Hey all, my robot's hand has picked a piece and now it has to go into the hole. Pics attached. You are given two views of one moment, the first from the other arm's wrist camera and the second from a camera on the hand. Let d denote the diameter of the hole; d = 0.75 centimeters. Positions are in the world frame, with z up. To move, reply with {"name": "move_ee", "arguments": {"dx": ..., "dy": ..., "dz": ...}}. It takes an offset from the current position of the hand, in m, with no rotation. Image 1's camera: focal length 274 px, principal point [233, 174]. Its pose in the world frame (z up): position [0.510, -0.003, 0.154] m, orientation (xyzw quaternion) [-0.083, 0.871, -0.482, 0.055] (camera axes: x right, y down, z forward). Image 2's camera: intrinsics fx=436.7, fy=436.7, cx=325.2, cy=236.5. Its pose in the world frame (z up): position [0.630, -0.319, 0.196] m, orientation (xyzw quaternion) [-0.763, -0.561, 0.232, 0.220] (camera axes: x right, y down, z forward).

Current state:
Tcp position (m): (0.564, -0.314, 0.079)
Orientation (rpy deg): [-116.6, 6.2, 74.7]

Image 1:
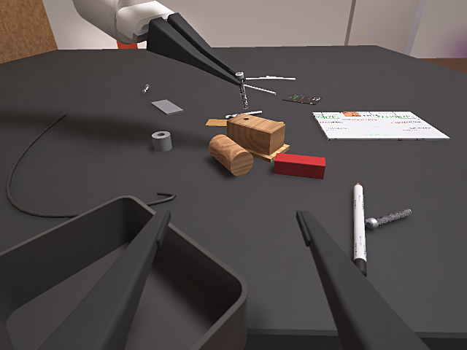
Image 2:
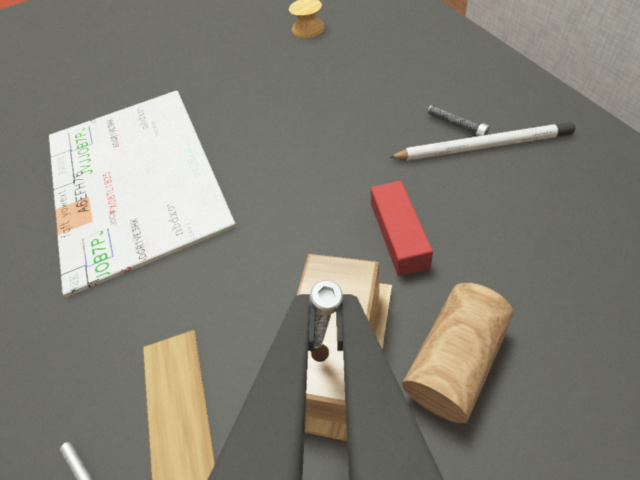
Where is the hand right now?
(0.564, -0.314, 0.079)
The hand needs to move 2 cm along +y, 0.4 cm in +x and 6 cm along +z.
{"name": "move_ee", "arguments": {"dx": 0.004, "dy": 0.020, "dz": 0.060}}
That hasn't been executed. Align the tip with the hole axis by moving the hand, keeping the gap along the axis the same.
{"name": "move_ee", "arguments": {"dx": -0.001, "dy": 0.000, "dz": 0.000}}
